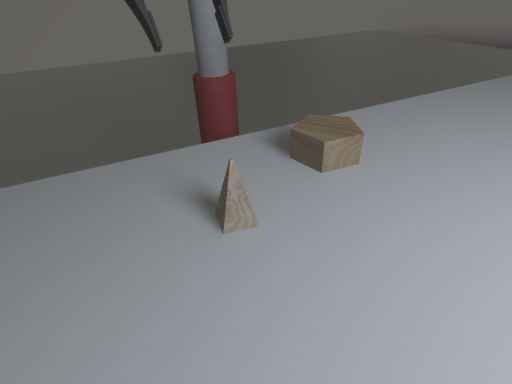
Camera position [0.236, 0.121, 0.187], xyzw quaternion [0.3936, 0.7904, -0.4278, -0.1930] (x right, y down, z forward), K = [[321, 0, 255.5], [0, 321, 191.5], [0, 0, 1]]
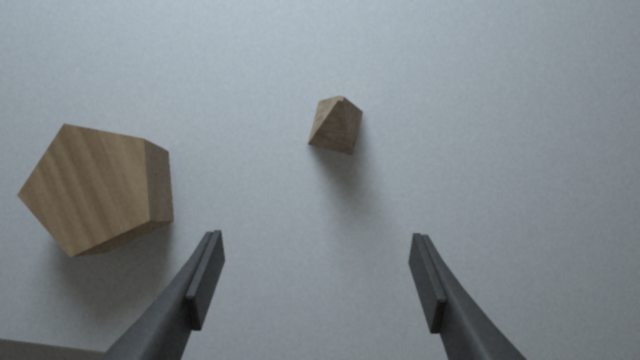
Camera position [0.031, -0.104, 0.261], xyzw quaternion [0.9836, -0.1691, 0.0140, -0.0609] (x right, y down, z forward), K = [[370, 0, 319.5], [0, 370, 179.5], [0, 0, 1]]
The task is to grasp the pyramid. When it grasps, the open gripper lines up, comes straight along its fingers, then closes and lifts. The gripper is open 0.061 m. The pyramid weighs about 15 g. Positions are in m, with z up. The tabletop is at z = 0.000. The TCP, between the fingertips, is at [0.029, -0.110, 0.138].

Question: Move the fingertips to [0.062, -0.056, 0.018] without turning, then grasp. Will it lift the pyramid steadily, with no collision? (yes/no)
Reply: no
